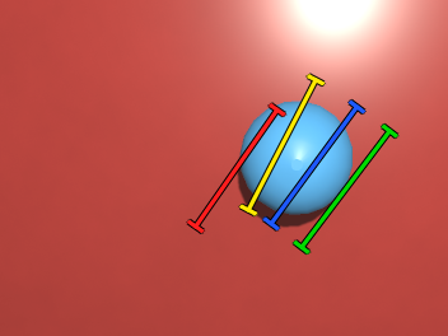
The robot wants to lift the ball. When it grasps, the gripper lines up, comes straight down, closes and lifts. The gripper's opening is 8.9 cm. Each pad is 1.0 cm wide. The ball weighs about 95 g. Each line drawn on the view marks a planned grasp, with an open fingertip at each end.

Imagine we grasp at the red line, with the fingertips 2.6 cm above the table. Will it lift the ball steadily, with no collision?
No
